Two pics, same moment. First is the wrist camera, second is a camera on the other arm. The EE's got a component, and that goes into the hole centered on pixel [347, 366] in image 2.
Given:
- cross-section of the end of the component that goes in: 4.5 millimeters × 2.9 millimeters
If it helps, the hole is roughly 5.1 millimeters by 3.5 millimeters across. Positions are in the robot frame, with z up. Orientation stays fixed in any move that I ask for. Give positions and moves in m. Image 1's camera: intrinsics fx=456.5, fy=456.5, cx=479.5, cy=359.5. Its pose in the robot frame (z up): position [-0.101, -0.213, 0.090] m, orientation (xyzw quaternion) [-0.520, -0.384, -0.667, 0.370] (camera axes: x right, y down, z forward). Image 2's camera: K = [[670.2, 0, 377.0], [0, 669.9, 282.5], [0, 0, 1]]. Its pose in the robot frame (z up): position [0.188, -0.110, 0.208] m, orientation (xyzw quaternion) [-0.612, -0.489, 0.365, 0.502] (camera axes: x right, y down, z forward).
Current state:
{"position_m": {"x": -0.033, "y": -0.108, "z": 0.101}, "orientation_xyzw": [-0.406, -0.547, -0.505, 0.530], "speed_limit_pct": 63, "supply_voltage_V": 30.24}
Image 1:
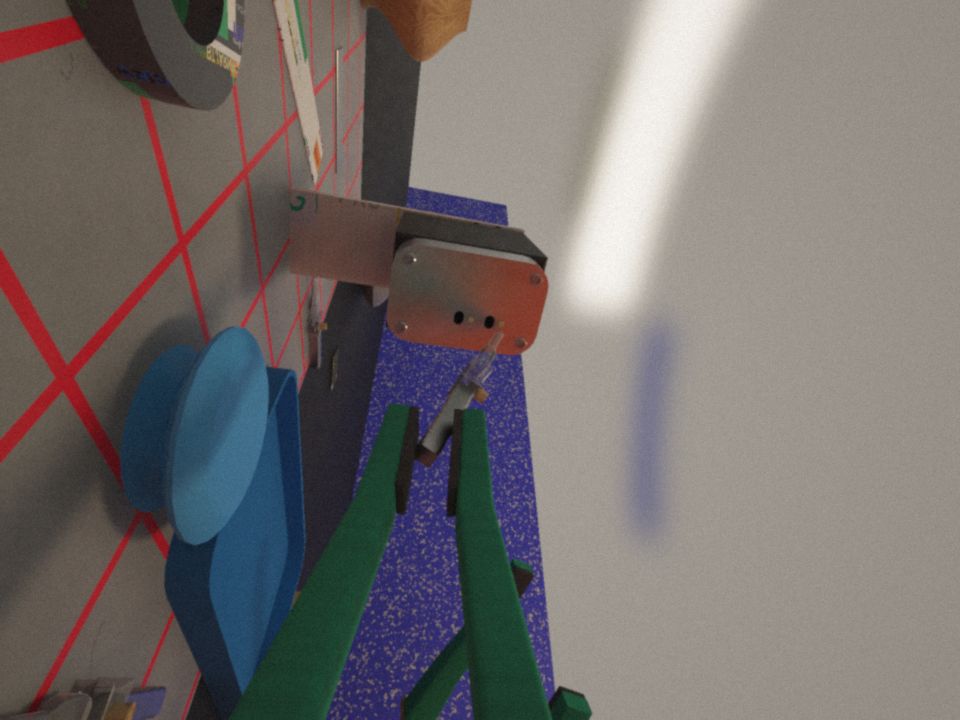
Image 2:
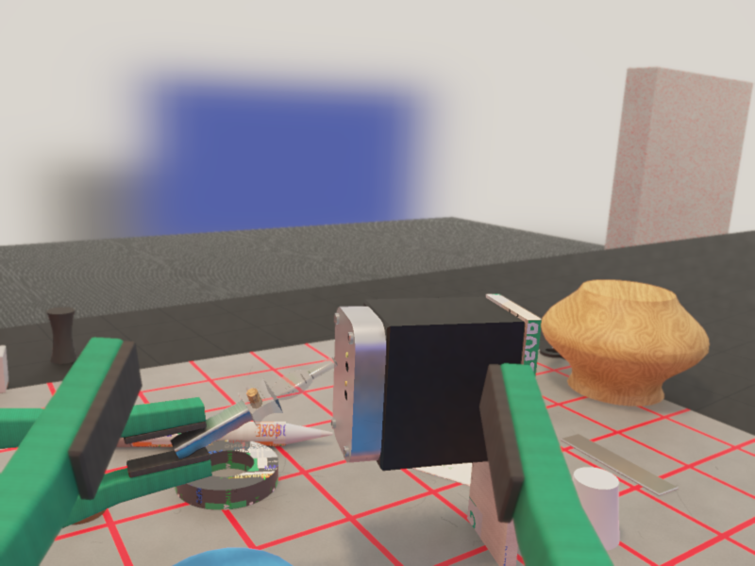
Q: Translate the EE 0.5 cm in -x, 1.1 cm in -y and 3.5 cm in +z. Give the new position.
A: {"x": -0.038, "y": -0.119, "z": 0.136}
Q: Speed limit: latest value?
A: 63%
